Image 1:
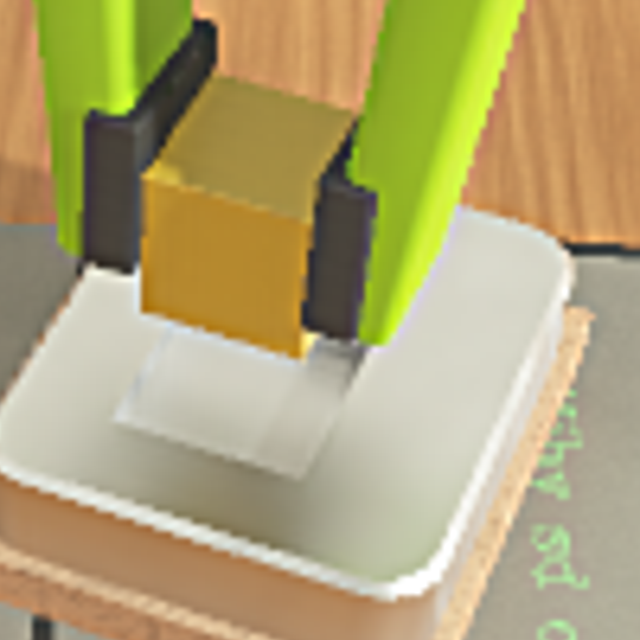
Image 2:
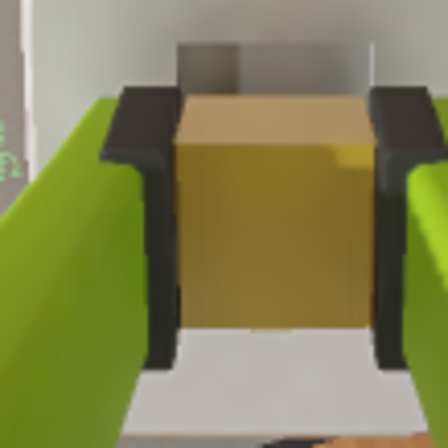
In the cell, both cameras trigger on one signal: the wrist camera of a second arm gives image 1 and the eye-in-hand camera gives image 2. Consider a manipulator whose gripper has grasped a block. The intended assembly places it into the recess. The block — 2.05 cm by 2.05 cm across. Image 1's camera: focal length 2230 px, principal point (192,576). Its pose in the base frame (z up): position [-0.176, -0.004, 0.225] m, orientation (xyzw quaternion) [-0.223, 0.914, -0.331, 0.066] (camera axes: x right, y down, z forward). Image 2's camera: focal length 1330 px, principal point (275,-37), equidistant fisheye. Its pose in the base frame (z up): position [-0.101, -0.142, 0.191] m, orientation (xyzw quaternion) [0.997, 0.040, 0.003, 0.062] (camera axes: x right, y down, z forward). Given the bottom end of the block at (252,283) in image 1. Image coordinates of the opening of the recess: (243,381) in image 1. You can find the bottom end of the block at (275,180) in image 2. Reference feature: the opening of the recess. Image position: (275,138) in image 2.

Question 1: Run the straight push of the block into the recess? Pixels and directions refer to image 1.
Yes. It's lined up and straight, so push it straight in.
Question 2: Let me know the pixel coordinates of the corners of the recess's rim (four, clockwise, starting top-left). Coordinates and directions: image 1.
(188,290), (371,345), (302,480), (110,419)
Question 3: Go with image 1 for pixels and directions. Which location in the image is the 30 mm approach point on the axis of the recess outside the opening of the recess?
(255,200)
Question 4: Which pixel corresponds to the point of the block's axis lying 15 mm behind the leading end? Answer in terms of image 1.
(258,188)
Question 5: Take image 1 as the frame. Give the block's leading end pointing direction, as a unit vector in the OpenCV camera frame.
[-0.03, 0.64, 0.77]
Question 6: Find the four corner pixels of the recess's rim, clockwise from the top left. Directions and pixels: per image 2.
(176,42), (374,42), (371,230), (179,230)
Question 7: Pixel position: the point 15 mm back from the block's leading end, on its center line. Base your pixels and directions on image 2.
(275,220)
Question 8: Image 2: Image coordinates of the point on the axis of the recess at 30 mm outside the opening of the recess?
(275,209)
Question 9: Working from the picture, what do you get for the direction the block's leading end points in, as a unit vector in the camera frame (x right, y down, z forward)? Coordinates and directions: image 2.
[0.00, -0.12, 0.99]
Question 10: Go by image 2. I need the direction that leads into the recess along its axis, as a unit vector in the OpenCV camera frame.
[0.00, -0.12, 0.99]
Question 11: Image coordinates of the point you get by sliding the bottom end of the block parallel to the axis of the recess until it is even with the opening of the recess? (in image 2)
(275,145)
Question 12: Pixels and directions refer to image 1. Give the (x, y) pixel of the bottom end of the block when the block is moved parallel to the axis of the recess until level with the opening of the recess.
(246,377)
